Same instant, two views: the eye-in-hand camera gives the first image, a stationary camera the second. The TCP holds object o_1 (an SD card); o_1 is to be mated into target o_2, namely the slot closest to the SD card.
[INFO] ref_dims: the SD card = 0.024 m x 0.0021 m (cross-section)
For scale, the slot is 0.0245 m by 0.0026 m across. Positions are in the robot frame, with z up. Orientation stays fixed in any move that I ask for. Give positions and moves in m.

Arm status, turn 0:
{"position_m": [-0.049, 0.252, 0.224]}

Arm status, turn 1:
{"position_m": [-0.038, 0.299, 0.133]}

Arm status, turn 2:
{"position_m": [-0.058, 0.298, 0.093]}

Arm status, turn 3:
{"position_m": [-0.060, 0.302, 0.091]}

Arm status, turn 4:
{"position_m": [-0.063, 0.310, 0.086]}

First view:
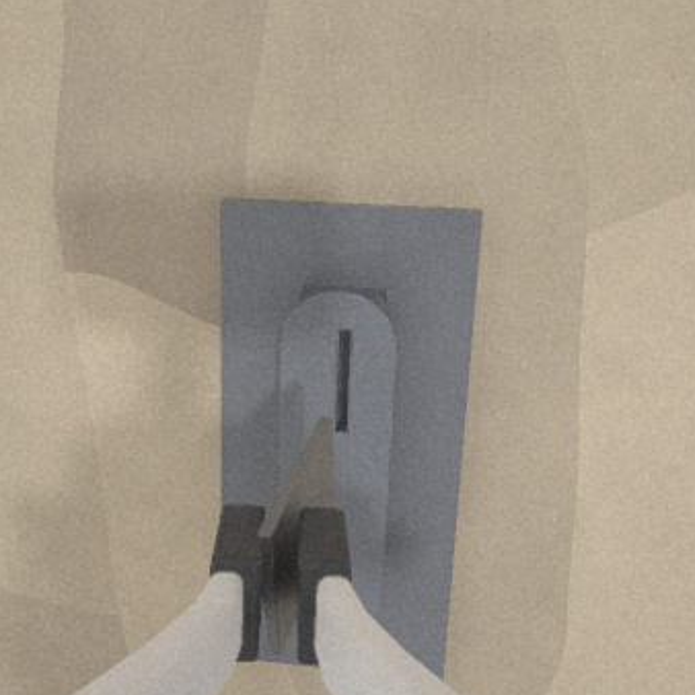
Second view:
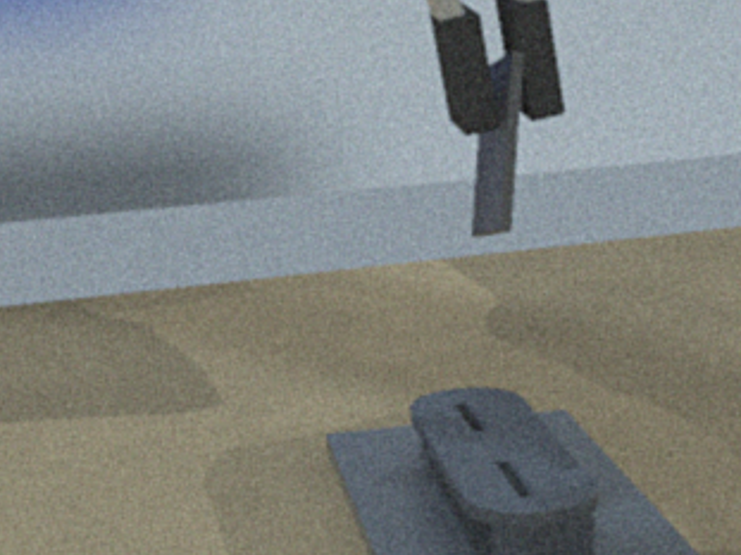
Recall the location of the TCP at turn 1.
[-0.038, 0.299, 0.133]
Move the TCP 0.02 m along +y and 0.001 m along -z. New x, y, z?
[-0.063, 0.330, 0.085]
